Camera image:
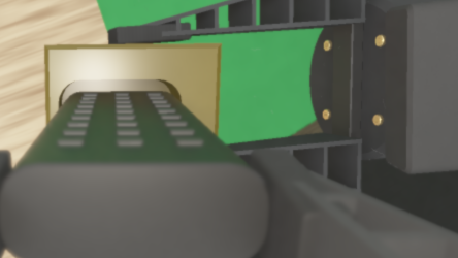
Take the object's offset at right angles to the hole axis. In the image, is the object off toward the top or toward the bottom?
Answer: Bottom
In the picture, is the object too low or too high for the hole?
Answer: It's too low in the picture.
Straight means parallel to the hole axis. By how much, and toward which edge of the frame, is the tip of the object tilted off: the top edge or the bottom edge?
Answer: 3.6° toward the top edge
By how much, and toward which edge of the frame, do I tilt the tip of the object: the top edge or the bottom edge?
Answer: 3.6° toward the bottom edge
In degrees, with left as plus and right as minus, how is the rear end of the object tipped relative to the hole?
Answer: +1.9°
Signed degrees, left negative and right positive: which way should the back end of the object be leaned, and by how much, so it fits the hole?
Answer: +1.9°
